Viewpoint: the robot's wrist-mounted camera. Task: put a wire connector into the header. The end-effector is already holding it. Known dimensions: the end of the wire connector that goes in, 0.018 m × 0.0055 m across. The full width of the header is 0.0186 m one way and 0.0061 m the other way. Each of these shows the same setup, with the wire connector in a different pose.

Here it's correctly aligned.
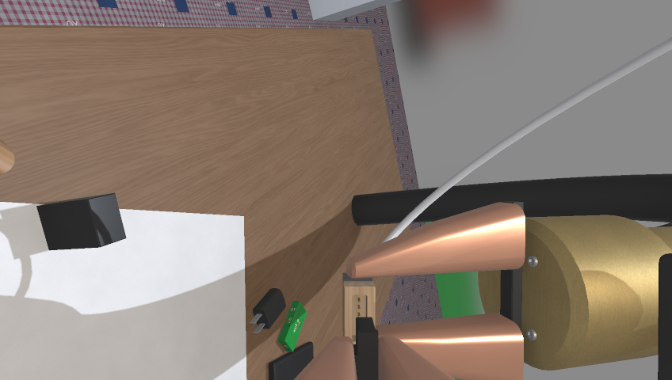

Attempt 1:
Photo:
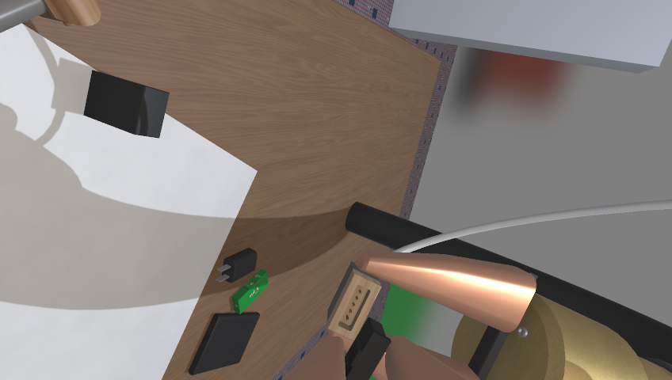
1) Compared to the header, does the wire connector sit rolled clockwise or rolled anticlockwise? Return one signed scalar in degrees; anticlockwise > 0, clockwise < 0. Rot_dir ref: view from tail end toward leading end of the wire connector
-4
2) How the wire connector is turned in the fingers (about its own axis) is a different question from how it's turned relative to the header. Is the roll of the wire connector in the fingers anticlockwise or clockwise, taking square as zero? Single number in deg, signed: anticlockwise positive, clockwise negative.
-30
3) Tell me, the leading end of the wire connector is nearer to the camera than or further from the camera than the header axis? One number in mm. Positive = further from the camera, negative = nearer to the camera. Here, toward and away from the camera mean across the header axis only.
3.2
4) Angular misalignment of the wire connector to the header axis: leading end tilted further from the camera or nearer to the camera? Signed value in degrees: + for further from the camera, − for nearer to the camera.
0
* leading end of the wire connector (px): (361,343)
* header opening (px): (354,307)
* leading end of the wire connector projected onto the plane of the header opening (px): (357,315)

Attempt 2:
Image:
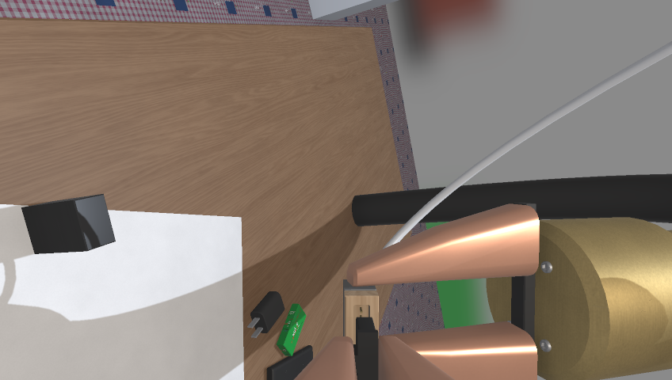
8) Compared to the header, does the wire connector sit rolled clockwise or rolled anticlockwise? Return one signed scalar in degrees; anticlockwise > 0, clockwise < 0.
0
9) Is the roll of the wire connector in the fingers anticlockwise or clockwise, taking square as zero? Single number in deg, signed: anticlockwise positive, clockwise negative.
0
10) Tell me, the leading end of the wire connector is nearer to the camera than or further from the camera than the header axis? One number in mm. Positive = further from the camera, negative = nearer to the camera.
0.0
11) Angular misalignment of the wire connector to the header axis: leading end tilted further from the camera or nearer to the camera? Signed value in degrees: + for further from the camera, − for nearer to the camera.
0
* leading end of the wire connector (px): (364,343)
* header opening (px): (361,330)
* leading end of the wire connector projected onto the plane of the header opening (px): (361,330)

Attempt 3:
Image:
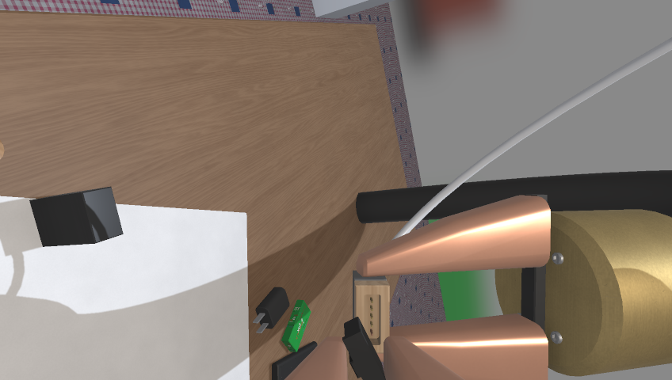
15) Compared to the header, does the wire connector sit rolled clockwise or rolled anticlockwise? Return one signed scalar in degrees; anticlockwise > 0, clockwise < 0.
26
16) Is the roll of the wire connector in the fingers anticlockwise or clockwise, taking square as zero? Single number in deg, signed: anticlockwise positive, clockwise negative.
26
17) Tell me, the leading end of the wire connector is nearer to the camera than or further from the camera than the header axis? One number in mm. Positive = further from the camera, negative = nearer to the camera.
3.0
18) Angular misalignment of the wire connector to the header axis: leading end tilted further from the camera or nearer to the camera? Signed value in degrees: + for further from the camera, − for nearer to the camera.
0
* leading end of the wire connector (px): (362,343)
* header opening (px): (372,319)
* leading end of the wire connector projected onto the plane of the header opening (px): (360,330)

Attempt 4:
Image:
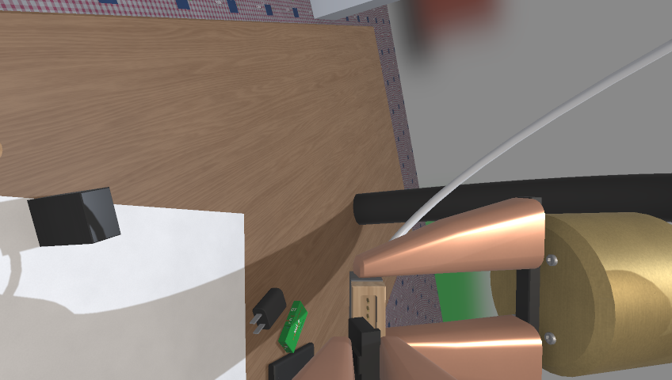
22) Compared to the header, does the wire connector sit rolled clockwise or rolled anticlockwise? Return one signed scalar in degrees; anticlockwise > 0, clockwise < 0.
0
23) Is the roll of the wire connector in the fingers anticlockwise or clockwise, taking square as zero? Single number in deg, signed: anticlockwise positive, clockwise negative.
0
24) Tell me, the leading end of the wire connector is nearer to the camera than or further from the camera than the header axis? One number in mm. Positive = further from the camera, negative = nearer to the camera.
2.2
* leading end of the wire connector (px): (355,343)
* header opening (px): (368,320)
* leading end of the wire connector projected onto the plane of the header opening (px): (353,329)

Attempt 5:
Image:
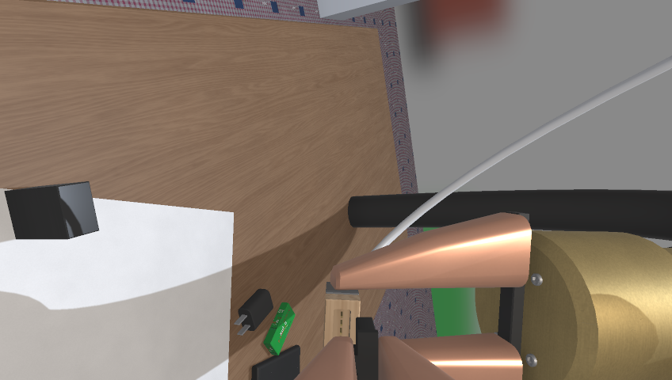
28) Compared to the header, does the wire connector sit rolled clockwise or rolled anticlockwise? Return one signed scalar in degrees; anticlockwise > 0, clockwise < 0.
3
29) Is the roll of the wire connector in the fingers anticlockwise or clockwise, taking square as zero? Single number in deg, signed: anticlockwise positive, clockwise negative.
0
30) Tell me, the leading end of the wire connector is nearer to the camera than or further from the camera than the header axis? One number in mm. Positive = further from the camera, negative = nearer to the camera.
0.9
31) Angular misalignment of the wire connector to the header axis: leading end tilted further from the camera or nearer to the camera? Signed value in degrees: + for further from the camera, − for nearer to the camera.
0
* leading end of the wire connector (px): (364,343)
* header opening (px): (341,335)
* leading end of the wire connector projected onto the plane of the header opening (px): (362,335)

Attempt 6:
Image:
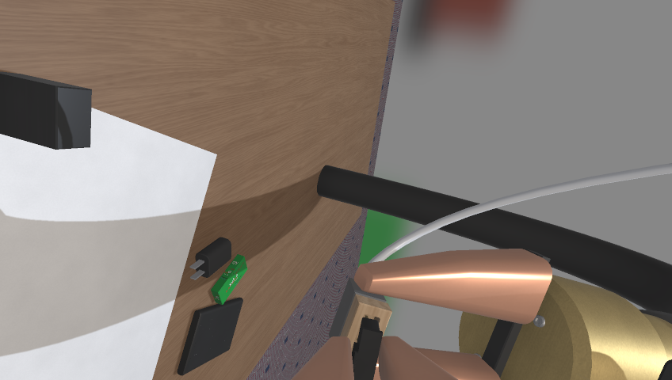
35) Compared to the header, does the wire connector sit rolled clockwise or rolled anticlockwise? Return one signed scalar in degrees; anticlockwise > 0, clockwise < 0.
7
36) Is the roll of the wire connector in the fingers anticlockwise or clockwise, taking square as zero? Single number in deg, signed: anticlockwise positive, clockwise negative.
-12
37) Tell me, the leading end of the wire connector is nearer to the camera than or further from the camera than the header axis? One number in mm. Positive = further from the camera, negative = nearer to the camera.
-0.2
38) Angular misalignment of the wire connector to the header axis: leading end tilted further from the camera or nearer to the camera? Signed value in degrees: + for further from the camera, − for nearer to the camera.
13
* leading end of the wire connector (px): (364,345)
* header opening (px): (363,340)
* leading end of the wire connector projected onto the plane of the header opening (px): (363,339)

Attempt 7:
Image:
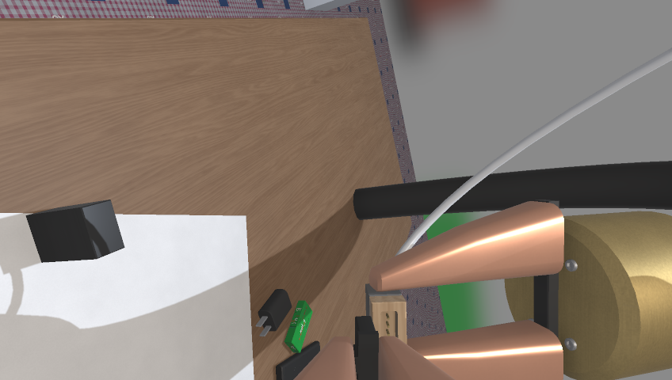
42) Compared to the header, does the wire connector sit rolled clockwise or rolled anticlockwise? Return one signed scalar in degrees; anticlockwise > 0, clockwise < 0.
-1
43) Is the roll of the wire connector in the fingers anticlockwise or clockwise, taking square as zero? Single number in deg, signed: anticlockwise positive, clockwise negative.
0
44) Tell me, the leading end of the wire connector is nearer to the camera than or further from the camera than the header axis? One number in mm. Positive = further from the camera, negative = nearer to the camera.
-4.6
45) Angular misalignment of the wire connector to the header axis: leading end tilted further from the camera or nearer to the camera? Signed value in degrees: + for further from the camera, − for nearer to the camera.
-3
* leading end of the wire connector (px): (363,341)
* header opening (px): (389,336)
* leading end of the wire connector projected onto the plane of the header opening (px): (361,331)
